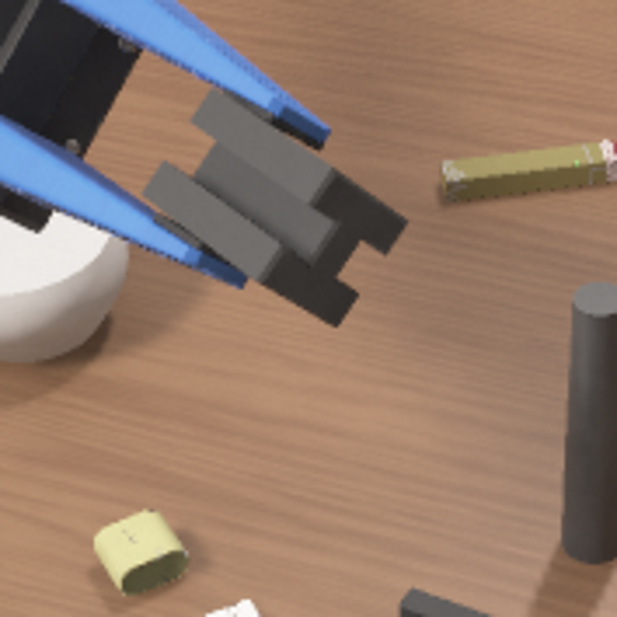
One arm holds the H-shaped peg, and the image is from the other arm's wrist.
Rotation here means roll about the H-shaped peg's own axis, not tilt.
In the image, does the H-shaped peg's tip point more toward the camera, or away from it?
toward

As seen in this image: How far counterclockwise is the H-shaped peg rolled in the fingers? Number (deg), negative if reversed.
-3

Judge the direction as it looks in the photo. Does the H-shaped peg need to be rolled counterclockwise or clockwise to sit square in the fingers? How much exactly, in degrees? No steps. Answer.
3° counterclockwise

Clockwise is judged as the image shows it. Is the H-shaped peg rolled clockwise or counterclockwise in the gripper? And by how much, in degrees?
3° clockwise
